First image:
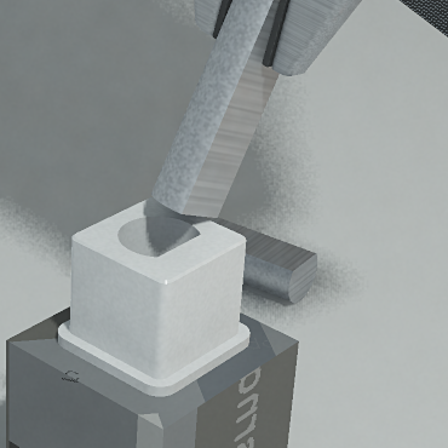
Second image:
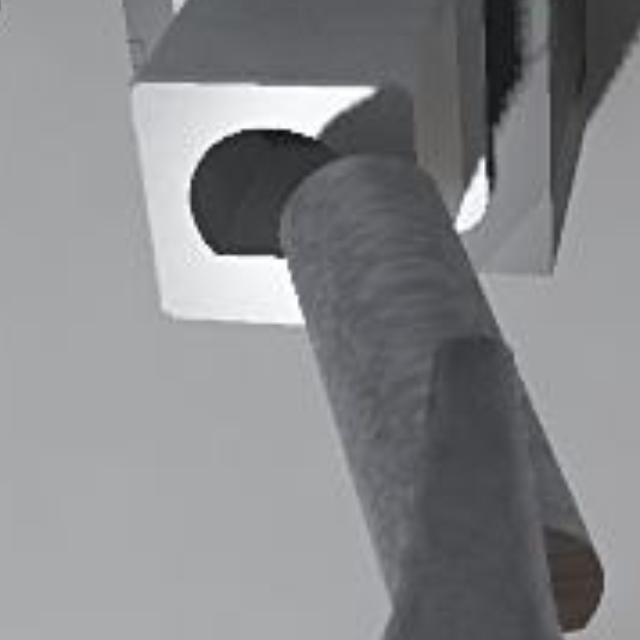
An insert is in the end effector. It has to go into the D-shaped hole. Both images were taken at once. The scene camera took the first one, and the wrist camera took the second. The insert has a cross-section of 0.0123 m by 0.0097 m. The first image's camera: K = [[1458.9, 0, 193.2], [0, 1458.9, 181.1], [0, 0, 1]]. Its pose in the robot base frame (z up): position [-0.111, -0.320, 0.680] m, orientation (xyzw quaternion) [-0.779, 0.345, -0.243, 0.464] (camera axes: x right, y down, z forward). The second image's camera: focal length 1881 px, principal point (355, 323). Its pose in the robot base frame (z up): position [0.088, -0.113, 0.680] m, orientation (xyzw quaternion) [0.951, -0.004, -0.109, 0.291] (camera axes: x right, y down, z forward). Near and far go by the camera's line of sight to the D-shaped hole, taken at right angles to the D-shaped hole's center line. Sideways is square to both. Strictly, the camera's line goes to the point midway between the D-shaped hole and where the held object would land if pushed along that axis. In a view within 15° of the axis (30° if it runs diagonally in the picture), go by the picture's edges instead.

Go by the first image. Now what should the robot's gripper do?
Swing the insert's back end 19° left and 15° toward the camera, pivoting on its leading end. Twist it 3° counterclockwise, as seen from its back end. Move the insert 4.0 mm left and 5.9 mm toward the camera. Then guide it straight in.
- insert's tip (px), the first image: (185, 207)
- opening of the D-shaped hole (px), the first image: (159, 236)
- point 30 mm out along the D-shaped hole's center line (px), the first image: (168, 69)
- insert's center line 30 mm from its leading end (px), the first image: (254, 43)
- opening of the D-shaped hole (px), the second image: (278, 209)
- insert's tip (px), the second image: (362, 224)
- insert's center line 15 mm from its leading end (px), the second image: (409, 351)
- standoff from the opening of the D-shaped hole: 2.7 mm
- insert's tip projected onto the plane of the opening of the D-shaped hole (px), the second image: (369, 205)
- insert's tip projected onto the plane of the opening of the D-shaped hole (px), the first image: (184, 221)
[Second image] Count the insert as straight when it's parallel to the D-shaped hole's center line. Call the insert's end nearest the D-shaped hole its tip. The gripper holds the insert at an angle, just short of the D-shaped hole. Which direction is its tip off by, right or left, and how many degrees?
Left, 24 degrees
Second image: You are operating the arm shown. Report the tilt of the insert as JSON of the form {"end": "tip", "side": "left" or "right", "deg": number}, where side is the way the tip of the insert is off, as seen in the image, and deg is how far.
{"end": "tip", "side": "left", "deg": 24}
